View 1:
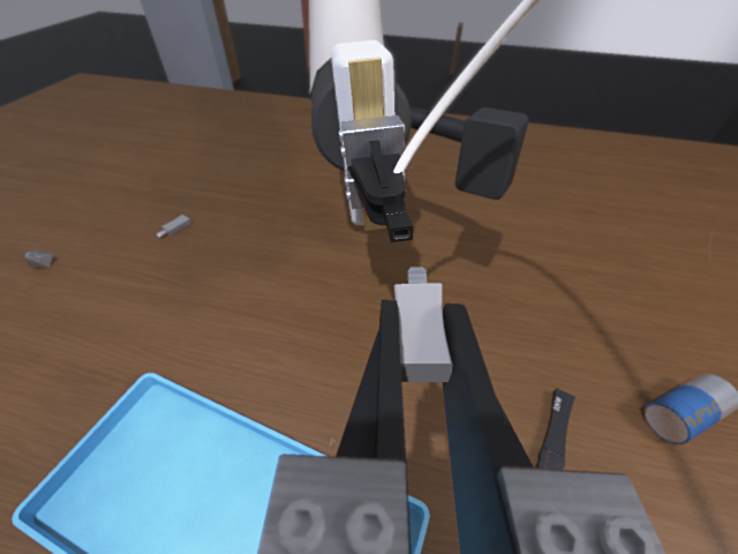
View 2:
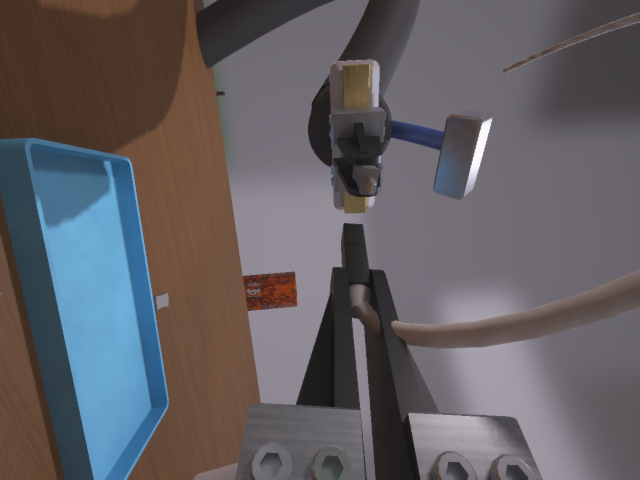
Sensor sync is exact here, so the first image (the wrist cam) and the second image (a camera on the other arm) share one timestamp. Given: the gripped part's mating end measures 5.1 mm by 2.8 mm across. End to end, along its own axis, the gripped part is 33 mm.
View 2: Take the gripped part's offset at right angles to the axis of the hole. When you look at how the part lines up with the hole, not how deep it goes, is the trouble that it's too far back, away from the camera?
Yes

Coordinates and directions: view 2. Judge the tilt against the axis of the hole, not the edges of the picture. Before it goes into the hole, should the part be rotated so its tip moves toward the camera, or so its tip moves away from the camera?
It should be rotated so its tip moves away from the camera.

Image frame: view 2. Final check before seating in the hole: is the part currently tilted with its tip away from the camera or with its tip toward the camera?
It is tilted with its tip 9° toward the camera.

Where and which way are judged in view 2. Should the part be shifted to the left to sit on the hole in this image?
Yes

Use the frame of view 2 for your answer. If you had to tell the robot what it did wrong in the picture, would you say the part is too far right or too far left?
I'd say it's too far right.

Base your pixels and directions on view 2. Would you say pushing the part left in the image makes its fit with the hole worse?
No

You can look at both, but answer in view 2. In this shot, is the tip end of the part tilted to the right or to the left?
It's tilted to the right.
